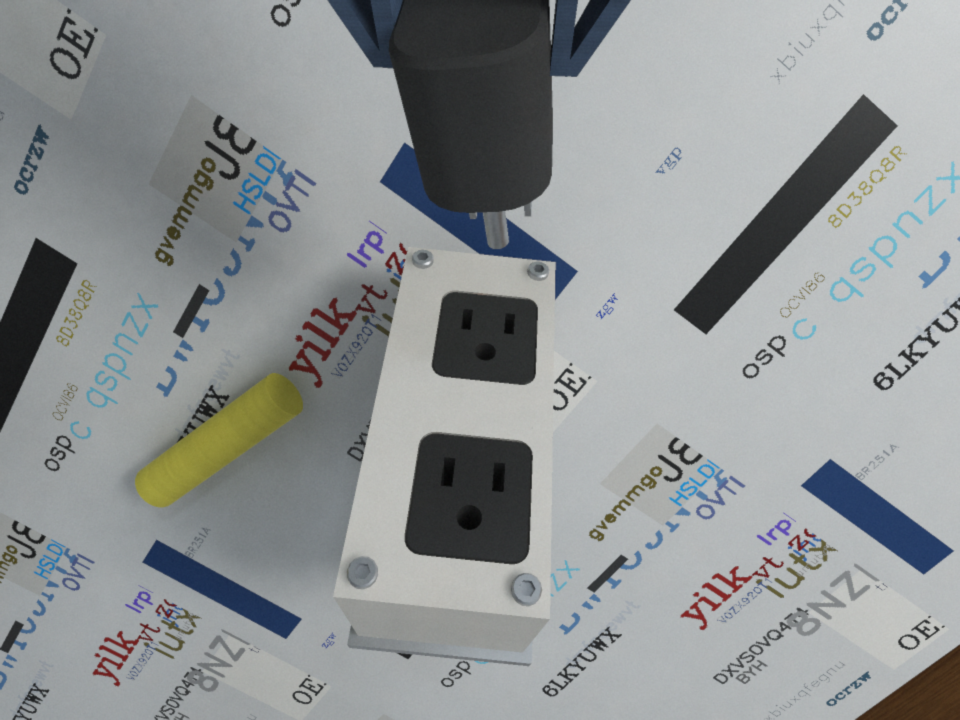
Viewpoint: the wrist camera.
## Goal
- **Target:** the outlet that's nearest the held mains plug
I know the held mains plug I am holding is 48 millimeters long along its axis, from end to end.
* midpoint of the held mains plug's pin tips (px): (500, 224)
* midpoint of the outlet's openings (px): (486, 335)
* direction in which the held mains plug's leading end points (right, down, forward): [0.13, 0.56, 0.82]
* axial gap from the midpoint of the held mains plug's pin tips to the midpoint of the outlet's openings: 44 mm
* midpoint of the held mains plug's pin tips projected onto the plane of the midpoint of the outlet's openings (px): (486, 337)

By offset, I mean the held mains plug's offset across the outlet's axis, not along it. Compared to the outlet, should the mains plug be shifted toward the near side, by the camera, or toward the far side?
Toward the far side, 1 mm.

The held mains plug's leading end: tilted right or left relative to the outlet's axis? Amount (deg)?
right, 11 degrees

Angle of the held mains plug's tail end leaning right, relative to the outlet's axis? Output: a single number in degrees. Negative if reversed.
-11
